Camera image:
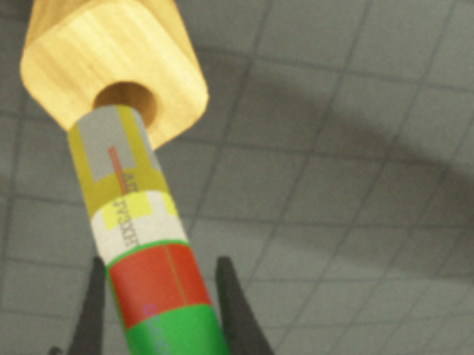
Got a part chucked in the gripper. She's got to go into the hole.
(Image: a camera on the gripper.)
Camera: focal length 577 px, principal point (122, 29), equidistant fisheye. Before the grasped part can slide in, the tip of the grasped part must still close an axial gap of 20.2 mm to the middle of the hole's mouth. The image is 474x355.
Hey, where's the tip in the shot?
(104, 128)
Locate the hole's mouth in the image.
(125, 112)
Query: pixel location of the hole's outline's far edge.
(127, 139)
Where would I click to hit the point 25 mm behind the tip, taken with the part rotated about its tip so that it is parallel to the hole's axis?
(108, 196)
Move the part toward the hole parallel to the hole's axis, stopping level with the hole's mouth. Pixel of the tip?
(102, 87)
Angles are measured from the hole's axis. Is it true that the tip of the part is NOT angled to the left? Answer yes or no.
no
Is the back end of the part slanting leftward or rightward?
It slants rightward.
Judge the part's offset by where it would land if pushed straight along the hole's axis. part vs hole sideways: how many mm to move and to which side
5.6 mm, right
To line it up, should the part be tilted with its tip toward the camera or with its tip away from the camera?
Tilt it 20° with its tip away from the camera.
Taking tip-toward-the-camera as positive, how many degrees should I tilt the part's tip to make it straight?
-20 degrees
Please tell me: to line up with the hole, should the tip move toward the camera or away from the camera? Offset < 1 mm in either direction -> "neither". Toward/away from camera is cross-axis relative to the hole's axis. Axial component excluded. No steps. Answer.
away
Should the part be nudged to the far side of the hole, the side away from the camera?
Yes
